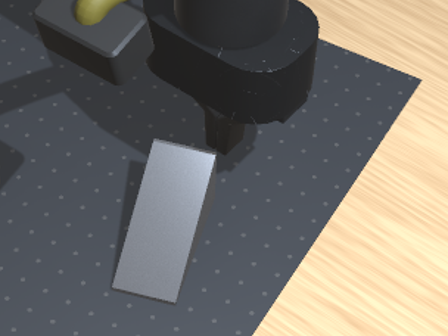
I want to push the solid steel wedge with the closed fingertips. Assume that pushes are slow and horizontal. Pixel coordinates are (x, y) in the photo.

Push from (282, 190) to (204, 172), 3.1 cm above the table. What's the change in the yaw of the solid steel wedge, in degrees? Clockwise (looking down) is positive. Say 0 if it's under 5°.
-14
